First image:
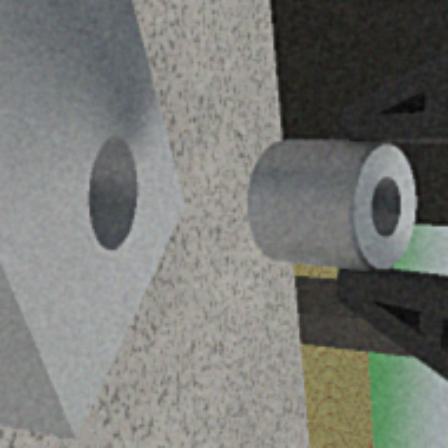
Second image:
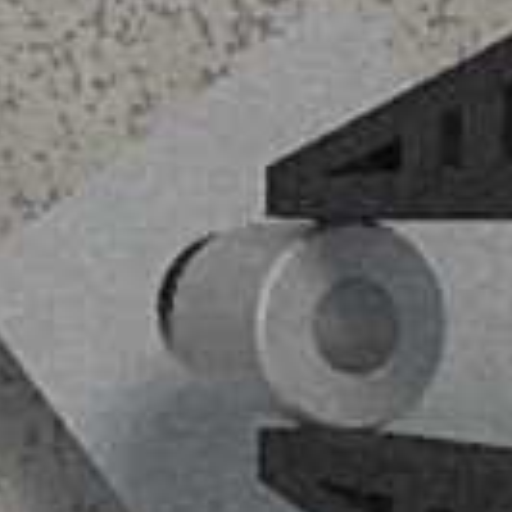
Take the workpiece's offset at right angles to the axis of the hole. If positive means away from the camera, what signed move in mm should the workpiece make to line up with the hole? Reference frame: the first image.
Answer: -1.7 mm
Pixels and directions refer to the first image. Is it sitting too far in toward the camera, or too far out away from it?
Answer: Too far out away from it
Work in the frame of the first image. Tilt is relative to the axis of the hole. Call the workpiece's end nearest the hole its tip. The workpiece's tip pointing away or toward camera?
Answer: away
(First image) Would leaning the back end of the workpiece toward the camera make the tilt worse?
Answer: Yes
